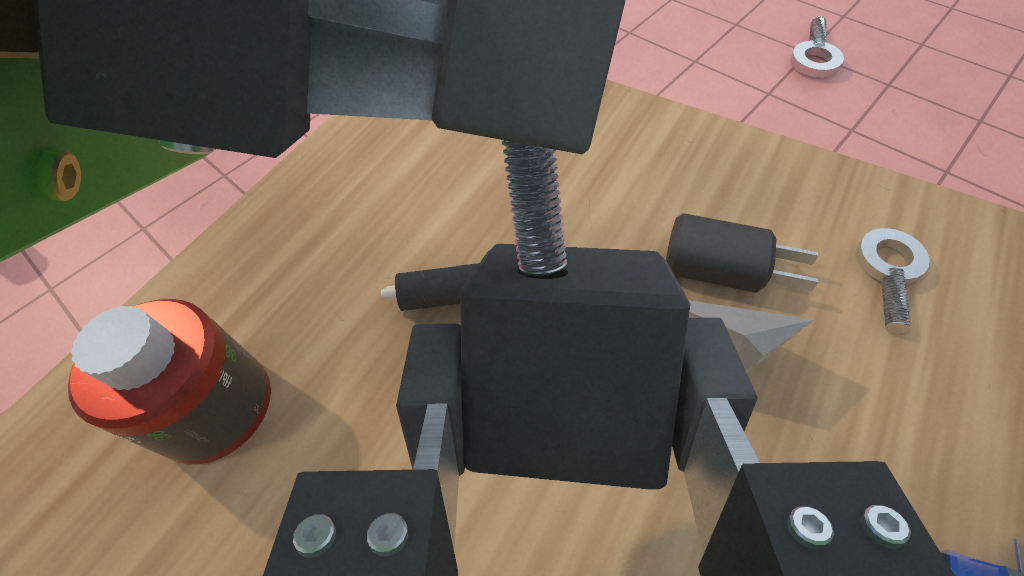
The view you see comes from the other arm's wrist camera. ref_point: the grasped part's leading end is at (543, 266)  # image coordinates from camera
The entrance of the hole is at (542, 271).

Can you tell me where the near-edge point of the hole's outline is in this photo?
(542, 279)
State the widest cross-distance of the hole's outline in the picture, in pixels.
51 px
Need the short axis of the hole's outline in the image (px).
14 px
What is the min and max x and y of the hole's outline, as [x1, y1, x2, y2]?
[517, 264, 568, 279]
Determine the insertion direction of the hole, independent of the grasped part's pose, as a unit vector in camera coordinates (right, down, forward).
[-0.02, 0.95, 0.31]
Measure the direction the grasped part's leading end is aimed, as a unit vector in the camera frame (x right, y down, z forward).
[0.13, 0.90, 0.41]
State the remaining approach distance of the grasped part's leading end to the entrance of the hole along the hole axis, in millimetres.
0.8 mm
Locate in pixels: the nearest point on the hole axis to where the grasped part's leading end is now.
(542, 266)
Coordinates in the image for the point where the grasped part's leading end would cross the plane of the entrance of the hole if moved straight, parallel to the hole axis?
(542, 271)
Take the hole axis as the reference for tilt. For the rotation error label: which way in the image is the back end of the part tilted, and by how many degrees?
Left, 8.3°
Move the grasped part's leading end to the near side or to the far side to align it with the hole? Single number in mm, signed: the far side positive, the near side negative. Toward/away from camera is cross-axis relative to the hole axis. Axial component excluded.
0.0
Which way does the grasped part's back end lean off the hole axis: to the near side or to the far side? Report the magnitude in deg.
Near side, 7.0 degrees
